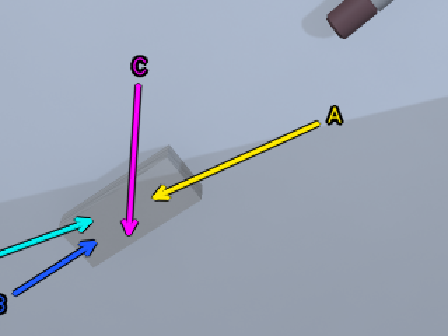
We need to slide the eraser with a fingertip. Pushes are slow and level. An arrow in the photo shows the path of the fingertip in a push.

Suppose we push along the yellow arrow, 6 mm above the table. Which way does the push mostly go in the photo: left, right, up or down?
left

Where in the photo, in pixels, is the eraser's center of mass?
(130, 207)

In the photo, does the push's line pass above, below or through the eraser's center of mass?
Through it

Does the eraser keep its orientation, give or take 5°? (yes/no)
yes
